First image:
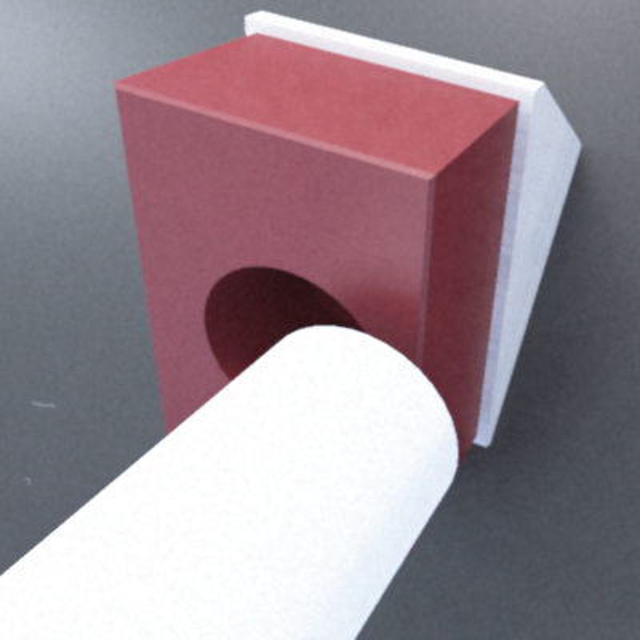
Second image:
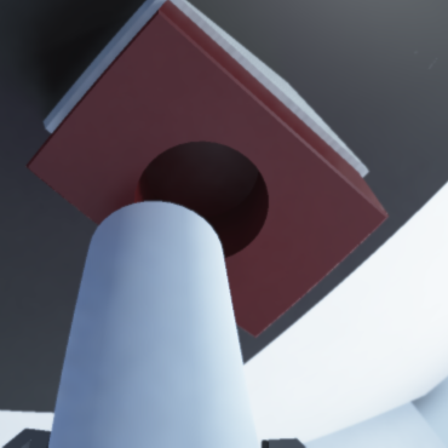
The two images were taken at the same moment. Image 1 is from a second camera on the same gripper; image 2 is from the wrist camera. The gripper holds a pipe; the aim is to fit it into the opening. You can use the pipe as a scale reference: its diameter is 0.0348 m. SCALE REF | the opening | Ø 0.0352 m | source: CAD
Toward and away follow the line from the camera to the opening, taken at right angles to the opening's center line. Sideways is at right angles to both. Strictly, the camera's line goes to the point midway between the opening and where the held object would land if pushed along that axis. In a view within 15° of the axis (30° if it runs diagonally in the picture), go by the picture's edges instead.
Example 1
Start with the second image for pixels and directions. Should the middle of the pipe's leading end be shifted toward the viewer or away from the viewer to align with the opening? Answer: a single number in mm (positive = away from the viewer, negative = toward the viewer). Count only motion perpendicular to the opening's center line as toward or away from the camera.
-13.6
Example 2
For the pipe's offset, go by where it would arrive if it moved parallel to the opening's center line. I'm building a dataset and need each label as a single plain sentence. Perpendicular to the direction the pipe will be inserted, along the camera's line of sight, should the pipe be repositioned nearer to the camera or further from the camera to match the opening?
It should be repositioned nearer to the camera.
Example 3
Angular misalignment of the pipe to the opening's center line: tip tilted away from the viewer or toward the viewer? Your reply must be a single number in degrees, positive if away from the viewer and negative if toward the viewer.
-1
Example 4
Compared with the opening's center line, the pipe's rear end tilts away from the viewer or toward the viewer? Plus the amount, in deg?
1° away
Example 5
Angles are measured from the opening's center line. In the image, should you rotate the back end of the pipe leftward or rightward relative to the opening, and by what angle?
Leftward, 3°
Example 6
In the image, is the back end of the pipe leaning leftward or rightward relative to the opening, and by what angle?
Rightward, 3°
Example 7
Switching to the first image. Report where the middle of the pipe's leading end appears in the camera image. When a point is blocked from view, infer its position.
(356, 423)
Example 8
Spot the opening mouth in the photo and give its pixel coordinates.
(291, 355)
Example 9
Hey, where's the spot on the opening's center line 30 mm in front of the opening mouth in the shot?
(152, 492)
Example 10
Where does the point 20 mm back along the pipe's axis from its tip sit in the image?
(271, 521)
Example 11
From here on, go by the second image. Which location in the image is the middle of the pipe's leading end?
(155, 261)
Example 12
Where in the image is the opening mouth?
(201, 204)
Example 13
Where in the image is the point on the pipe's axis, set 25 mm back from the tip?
(154, 322)
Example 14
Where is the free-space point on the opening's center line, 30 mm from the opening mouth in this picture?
(201, 265)
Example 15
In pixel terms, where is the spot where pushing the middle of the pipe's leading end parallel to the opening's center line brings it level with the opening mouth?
(157, 246)
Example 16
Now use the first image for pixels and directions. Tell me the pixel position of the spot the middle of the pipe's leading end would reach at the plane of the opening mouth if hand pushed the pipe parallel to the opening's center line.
(382, 391)
